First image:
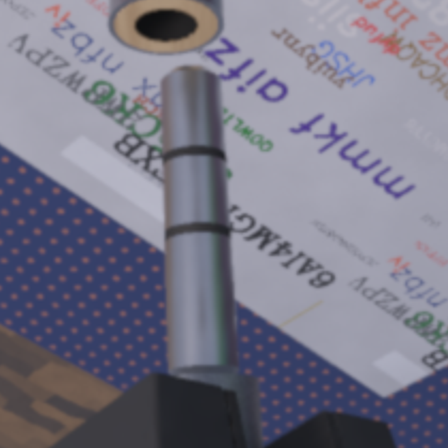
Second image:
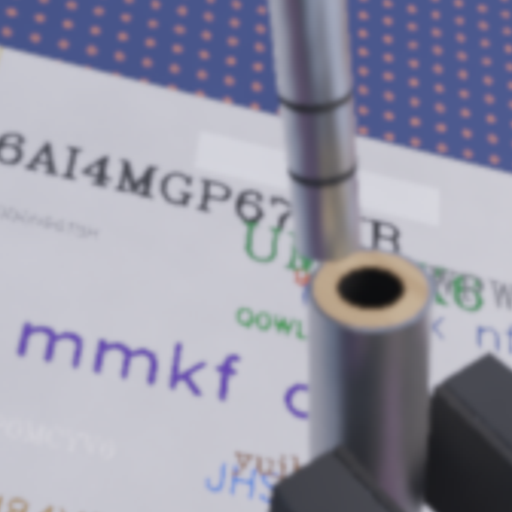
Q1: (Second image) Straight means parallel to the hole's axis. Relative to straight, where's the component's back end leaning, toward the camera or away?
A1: It's leaning away from the camera.
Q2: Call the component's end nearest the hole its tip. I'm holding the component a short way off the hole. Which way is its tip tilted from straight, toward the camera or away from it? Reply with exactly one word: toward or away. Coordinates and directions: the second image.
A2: toward
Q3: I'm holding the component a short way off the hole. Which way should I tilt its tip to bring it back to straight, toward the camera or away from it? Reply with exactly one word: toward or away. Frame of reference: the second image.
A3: away
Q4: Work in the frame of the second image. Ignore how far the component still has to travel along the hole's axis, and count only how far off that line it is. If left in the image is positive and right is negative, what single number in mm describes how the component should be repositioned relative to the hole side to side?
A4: -4 mm
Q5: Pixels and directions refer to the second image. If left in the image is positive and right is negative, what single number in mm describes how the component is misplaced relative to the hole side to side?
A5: +4 mm
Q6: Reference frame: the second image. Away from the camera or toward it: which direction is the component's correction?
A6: Toward the camera.
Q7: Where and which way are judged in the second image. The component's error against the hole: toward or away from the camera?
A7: Away
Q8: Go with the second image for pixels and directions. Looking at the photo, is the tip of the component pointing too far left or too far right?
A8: It's pointing too far right.
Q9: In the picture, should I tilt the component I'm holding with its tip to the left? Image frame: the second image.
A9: Yes
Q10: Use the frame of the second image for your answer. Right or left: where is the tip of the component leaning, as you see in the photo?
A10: right
